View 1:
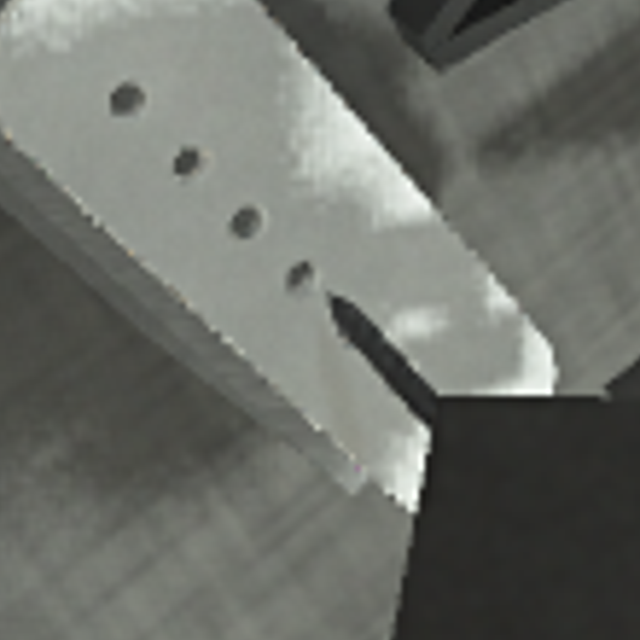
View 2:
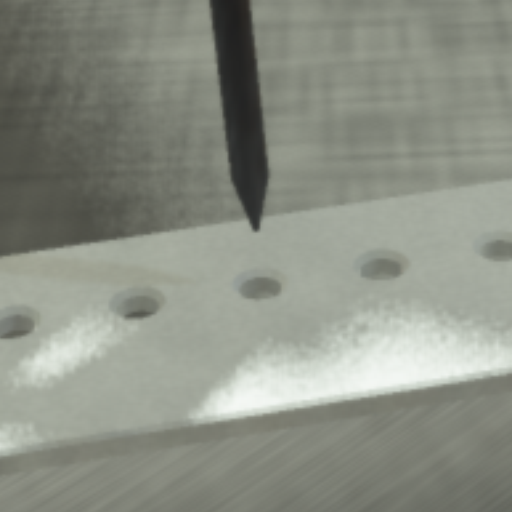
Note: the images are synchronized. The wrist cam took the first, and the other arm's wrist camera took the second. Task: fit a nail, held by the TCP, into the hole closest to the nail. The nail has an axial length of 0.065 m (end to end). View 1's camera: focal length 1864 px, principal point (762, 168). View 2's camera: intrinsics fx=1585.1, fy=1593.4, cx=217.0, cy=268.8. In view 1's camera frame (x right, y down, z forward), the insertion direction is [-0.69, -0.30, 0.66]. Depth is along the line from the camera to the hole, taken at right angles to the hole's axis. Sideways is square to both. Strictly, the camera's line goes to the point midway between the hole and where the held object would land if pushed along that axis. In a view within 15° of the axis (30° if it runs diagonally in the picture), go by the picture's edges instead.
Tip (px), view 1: (328, 294)
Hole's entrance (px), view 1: (303, 279)
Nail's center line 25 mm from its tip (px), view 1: (421, 399)
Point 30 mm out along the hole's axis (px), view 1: (441, 369)
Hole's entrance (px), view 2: (260, 283)
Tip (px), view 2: (256, 230)
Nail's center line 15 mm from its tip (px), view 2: (237, 71)
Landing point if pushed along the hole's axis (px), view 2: (260, 283)
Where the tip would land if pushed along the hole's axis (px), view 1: (304, 278)
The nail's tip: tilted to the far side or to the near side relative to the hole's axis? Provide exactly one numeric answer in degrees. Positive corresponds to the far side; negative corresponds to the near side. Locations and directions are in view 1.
1
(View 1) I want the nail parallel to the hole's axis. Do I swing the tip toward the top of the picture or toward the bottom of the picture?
Down
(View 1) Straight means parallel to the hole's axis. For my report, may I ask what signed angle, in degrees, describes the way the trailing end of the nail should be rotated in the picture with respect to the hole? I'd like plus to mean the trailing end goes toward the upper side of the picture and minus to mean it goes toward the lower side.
+9°
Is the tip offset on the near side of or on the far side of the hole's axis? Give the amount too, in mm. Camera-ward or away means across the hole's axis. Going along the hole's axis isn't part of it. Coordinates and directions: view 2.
Near side, 0.1 mm
